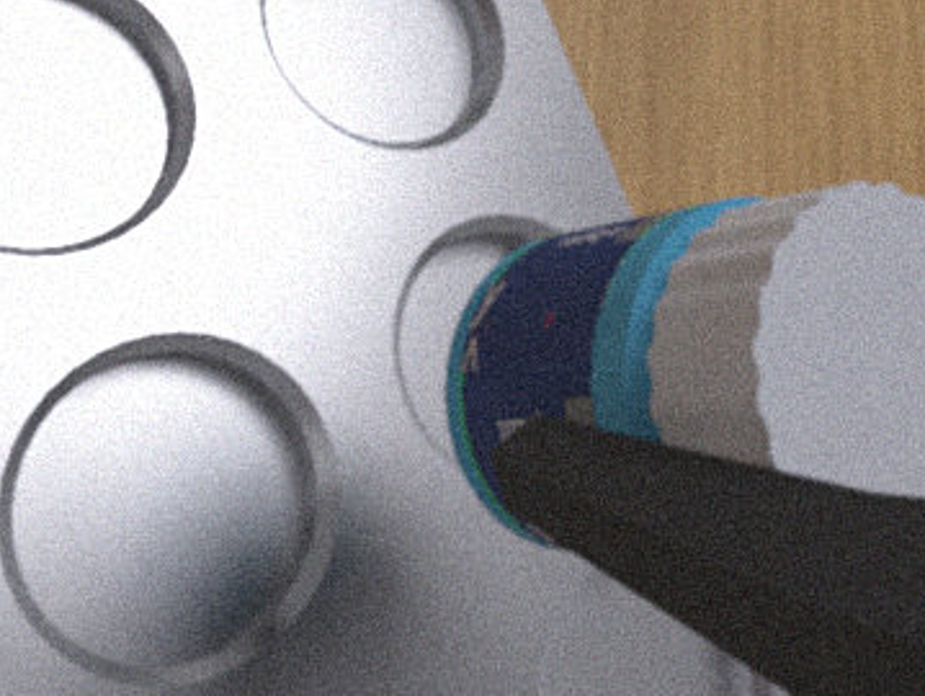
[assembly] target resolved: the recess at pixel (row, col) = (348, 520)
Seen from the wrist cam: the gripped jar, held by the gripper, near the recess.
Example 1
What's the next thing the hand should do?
Swing the gripped jar's tail end 9° toward the top of the picture, pivoting on its leading end. Shift the gripped jar 0.63 cm toward the top of the picture and 2.34 cm to the far side. Then push it straight in.

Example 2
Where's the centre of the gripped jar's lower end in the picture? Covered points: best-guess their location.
(566, 389)

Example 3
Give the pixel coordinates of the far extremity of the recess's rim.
(613, 314)

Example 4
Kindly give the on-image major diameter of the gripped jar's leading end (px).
271

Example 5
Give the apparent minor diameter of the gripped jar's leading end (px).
215

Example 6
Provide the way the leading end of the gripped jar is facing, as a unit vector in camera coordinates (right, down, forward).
[-0.62, 0.21, 0.76]

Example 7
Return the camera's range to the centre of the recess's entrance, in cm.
18.7 cm

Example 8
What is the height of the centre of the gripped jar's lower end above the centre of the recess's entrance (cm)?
4.15

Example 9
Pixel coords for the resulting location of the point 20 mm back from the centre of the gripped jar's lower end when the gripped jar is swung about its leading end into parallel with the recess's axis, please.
(684, 348)

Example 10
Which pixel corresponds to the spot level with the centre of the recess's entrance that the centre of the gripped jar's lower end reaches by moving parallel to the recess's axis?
(388, 451)
